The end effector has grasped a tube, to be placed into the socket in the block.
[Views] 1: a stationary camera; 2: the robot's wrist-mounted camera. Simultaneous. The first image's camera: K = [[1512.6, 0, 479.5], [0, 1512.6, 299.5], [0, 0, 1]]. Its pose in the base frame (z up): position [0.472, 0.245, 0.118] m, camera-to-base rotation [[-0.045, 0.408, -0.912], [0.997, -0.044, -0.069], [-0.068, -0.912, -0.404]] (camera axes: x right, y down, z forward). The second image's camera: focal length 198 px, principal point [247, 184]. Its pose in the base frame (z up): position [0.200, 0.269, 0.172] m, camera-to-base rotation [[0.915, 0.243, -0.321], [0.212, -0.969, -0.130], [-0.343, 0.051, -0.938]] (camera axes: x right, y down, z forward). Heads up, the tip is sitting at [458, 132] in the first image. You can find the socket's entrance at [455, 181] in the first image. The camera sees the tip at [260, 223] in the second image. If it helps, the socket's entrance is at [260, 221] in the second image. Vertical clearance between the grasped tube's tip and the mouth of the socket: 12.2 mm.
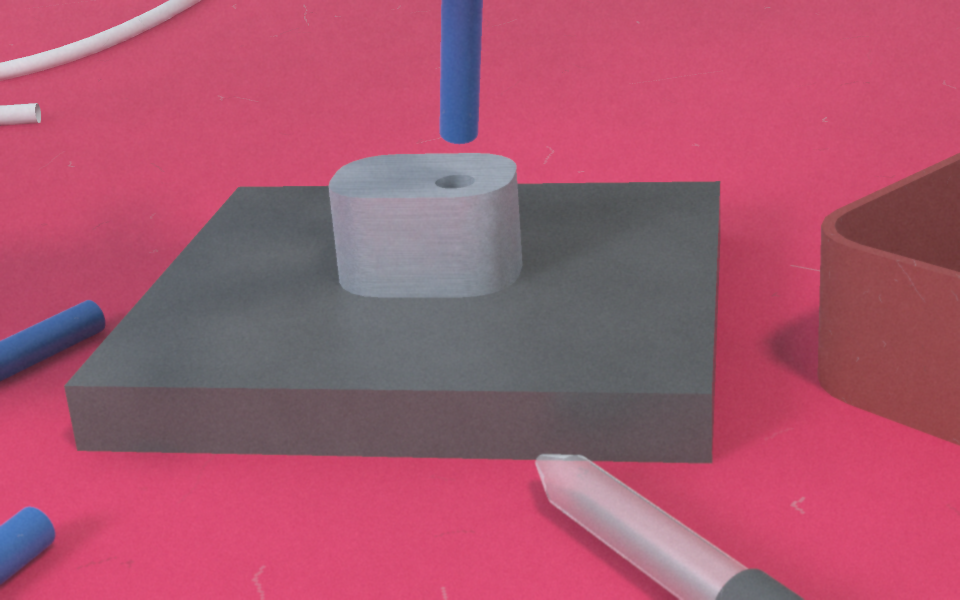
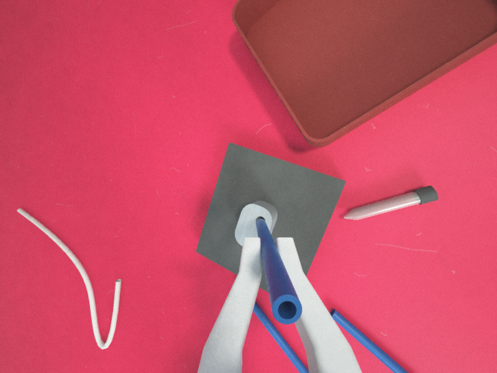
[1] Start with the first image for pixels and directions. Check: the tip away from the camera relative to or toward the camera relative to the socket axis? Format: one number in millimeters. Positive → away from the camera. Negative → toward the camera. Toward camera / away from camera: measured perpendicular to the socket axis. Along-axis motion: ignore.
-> -4
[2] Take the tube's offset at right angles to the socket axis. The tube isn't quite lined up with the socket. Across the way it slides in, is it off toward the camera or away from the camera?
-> toward
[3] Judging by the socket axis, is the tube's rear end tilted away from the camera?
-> no
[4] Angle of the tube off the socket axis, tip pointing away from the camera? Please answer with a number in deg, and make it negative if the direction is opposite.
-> 20
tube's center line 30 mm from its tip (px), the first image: [461, 10]
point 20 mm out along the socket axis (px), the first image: [448, 92]
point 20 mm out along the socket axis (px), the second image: [253, 227]
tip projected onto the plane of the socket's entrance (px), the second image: [264, 220]
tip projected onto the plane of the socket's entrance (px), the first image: [463, 186]
